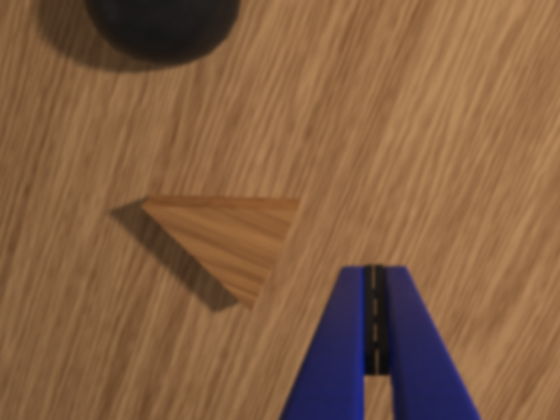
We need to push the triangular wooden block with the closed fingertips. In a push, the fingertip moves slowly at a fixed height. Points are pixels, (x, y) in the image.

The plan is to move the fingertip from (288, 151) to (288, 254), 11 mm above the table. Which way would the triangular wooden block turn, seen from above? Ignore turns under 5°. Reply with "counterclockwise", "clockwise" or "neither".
clockwise

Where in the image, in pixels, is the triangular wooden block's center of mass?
(233, 237)

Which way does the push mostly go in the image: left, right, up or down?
down
